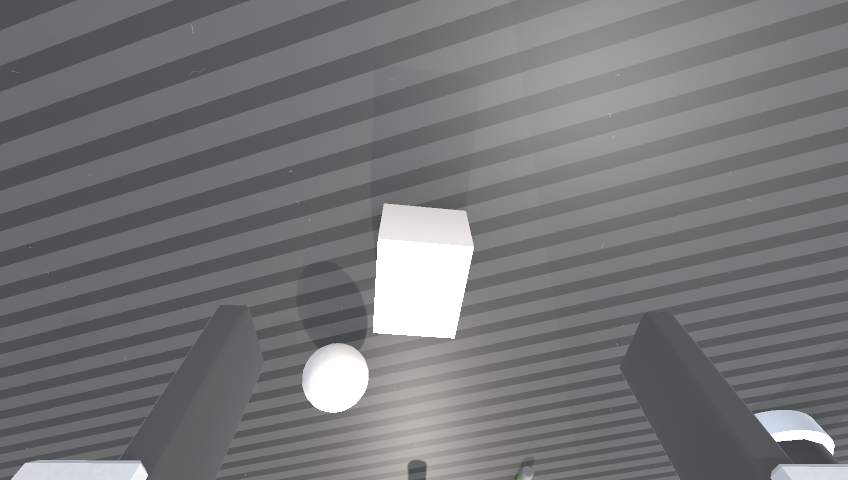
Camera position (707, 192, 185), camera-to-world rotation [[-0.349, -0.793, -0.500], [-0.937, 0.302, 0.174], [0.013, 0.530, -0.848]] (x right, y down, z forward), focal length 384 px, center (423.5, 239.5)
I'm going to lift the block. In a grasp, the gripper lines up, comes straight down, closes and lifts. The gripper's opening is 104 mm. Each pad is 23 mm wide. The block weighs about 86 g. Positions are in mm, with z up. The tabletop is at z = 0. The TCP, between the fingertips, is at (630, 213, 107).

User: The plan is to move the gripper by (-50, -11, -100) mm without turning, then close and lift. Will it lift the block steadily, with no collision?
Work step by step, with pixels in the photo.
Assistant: Open fingertips: (390, 256) and (573, 259)
Their height above the table: 7 mm
Way in: a finger hits the block at (384, 303).
Answer: No.

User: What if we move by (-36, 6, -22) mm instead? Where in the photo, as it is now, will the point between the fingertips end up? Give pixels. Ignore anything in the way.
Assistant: (458, 359)

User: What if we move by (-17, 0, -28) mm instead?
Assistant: (456, 309)

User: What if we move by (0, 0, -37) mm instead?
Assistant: (439, 259)
